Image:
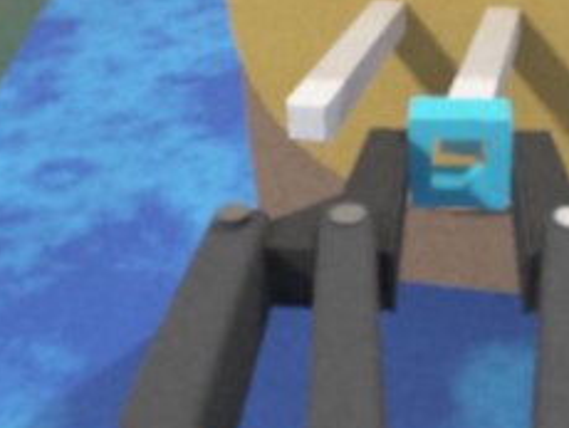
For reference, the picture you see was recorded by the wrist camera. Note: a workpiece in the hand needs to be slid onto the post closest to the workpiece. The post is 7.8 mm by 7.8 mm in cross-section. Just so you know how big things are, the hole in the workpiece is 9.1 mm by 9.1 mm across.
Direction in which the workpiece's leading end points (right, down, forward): [-0.02, -0.45, 0.89]
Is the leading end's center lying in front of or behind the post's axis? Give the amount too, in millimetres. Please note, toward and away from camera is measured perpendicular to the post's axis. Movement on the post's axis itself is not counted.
In front, 0.6 mm
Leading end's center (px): (459, 141)
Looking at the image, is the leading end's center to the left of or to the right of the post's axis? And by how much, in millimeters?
Left, 0.2 mm
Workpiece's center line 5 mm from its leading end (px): (459, 154)
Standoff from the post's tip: 2.8 mm
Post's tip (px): (462, 137)
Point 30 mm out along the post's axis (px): (428, 231)
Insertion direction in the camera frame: [0.15, -0.45, 0.88]
